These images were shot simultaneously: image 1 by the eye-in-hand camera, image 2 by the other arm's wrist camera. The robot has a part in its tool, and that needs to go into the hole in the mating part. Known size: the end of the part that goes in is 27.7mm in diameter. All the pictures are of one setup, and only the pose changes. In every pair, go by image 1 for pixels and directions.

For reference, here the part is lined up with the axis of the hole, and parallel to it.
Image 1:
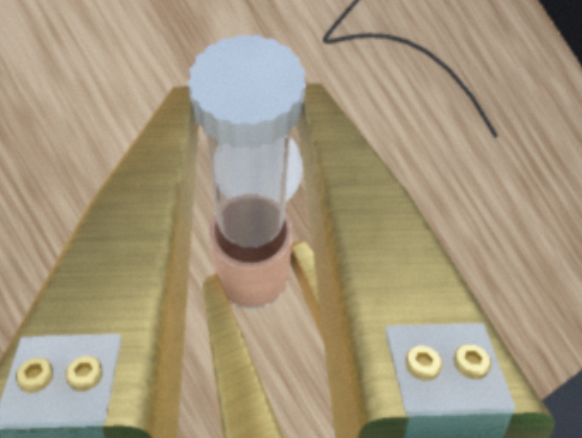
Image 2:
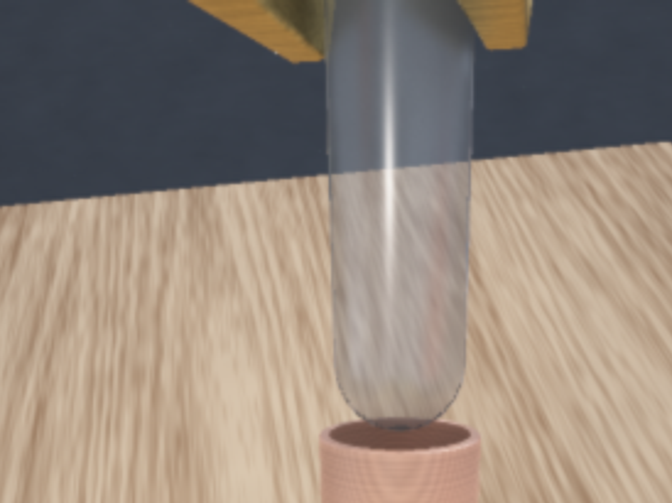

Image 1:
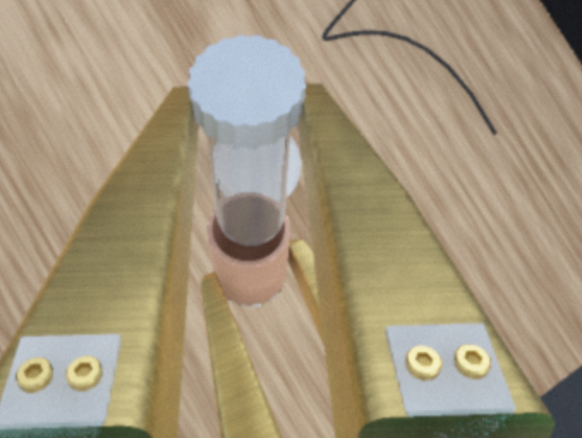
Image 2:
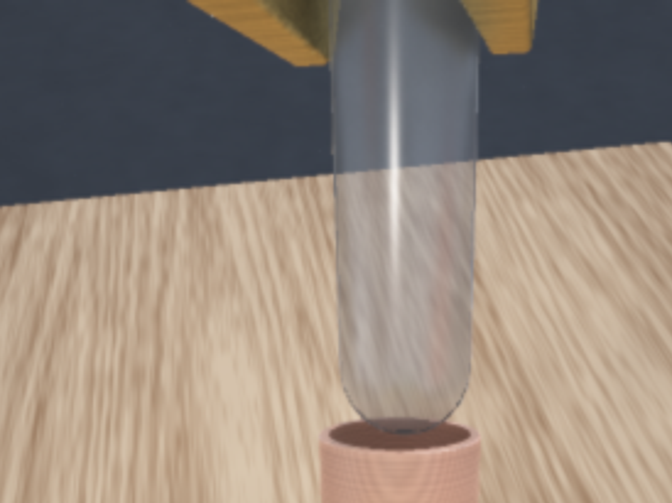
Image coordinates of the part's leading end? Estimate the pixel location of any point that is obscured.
(251, 226)

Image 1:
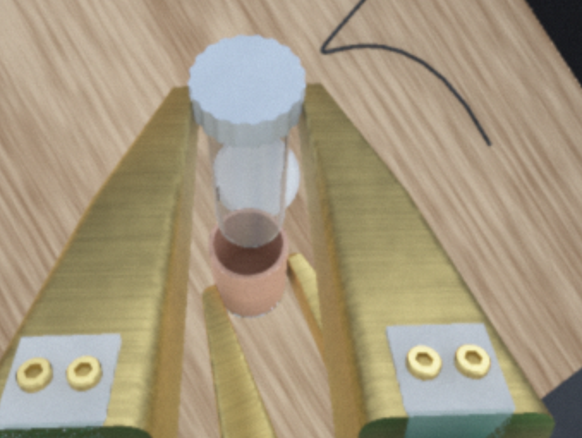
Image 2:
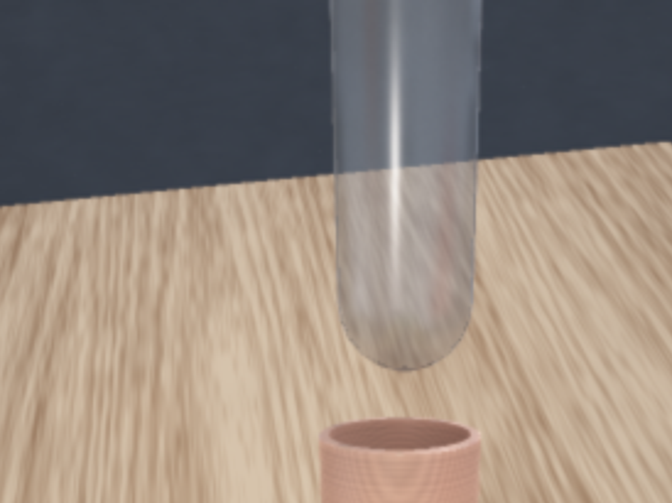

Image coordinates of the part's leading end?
(250, 228)

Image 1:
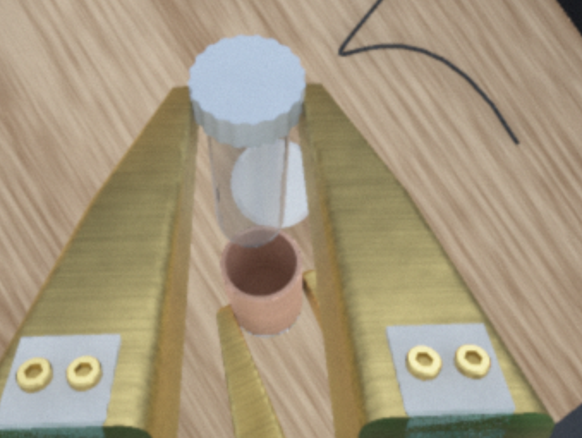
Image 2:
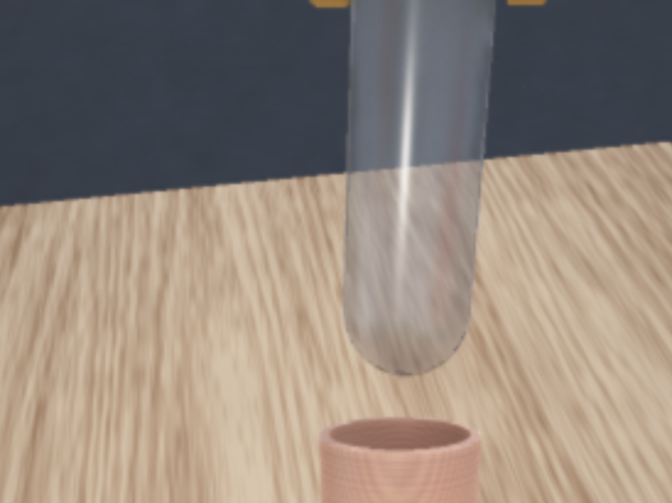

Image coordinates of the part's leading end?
(250, 228)
